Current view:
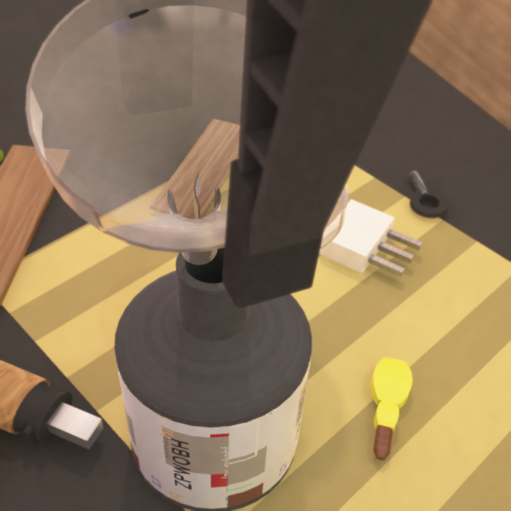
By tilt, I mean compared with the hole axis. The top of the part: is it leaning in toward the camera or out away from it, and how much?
In toward the camera, 22 degrees
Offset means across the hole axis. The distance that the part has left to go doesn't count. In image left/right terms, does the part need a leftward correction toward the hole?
No
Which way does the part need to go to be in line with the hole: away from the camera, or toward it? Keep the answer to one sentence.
It needs to go toward the camera.
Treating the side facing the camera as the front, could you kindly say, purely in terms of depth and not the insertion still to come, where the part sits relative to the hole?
Behind it
